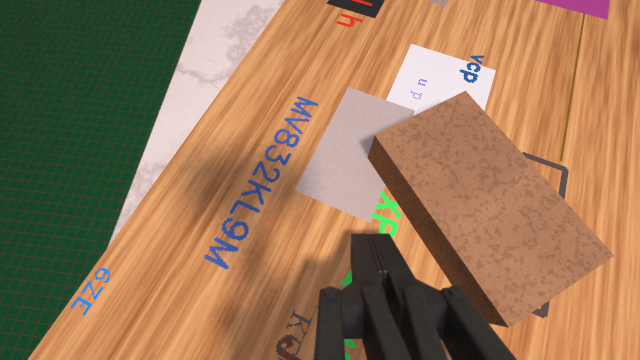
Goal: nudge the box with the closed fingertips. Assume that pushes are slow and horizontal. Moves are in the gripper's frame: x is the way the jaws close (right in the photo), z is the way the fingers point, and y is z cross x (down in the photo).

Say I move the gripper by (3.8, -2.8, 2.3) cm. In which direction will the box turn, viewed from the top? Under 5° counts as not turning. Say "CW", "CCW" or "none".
CW

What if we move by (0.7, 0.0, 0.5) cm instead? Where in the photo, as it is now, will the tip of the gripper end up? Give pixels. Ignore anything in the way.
(380, 241)

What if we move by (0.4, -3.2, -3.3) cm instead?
(396, 216)
